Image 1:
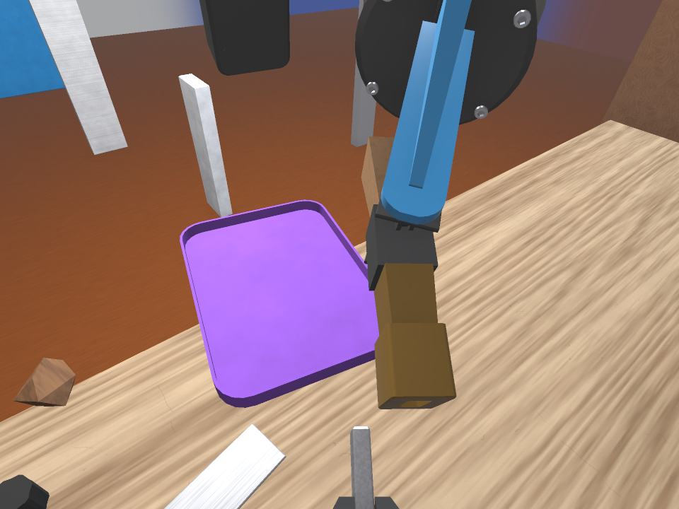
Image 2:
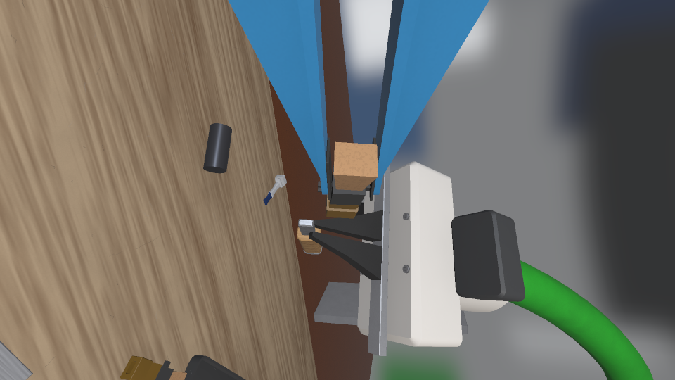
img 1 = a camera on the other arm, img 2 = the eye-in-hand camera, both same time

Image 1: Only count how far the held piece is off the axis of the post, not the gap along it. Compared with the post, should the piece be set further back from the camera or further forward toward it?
Further back
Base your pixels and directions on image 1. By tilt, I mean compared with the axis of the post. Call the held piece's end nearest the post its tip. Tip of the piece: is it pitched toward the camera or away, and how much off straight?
Away, 3°
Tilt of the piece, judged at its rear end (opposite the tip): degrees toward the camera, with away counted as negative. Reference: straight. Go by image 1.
3°
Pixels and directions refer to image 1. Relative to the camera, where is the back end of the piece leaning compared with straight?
Toward the camera
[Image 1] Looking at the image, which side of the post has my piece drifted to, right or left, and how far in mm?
Right, 12 mm
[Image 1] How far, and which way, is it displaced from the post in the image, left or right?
12 mm right
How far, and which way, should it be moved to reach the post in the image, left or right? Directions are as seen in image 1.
12 mm left
